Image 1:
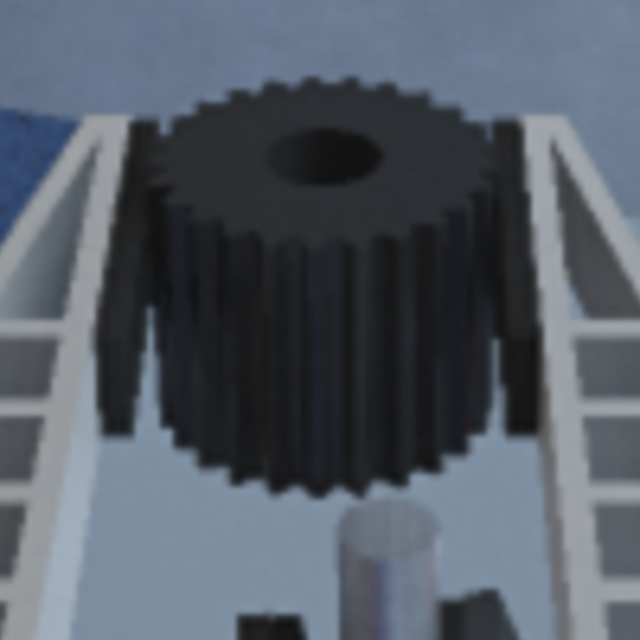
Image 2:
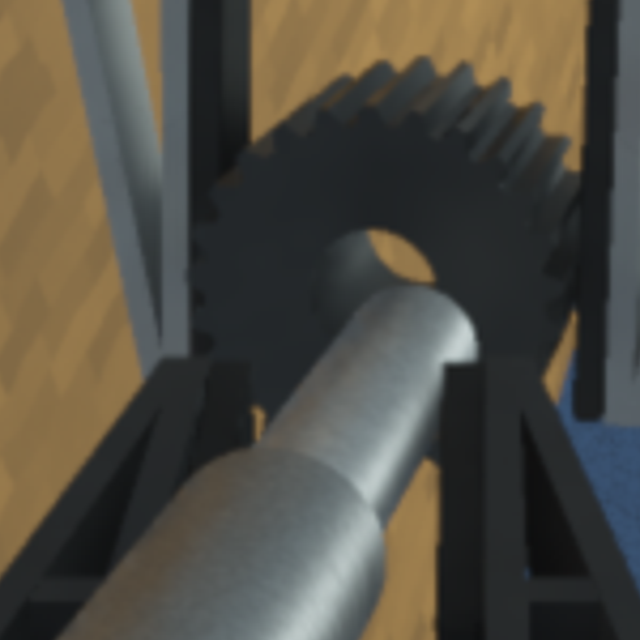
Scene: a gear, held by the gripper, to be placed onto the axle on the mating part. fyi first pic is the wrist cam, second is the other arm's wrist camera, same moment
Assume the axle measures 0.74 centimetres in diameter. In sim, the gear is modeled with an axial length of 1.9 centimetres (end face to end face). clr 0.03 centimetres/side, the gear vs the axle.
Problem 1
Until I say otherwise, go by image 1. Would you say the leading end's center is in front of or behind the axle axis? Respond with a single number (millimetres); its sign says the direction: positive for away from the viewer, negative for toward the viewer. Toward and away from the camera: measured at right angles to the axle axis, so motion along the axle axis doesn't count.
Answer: -0.1

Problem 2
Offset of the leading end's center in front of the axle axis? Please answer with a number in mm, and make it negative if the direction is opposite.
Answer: 0.1

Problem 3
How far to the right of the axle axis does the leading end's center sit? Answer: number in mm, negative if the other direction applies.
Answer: -4.4

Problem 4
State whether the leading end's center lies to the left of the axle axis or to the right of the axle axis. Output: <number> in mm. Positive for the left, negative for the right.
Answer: 4.4
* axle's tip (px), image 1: (388, 528)
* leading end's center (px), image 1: (326, 399)
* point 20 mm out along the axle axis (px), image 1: (389, 289)
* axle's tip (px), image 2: (411, 348)
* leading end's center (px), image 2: (372, 293)
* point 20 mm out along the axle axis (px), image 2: (465, 266)
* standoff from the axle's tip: 11.1 mm
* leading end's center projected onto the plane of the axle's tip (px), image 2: (335, 341)
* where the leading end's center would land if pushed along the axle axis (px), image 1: (327, 529)
